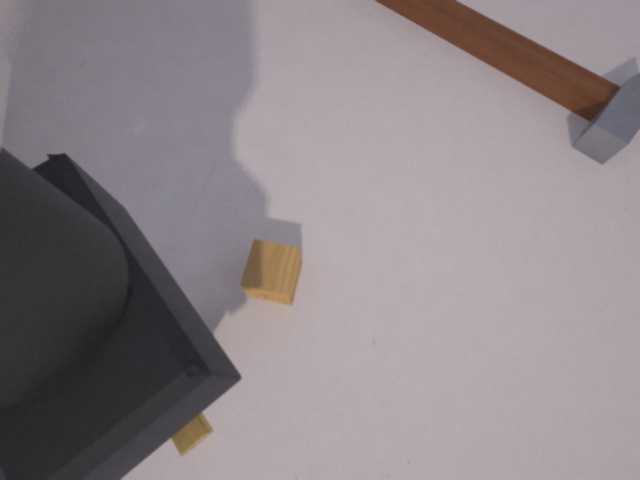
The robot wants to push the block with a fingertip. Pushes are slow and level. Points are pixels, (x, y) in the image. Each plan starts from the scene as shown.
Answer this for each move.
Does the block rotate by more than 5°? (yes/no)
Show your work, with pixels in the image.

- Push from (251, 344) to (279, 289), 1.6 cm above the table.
Center of mass: (273, 273)
Looking along the push, its line passes 0.7 cm right of the center of mass.
Pushing on the right turns it counterclockwise.
Answer: yes

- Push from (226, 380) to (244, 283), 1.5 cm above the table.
Center of mass: (273, 273)
Looking along the push, its line passes 1.3 cm left of the center of mass.
Pushing on the left turns it clockwise.
Answer: yes

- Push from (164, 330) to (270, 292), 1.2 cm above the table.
Center of mass: (273, 273)
Looking along the push, its line passes 0.9 cm right of the center of mass.
Pushing on the right turns it counterclockwise.
Answer: yes
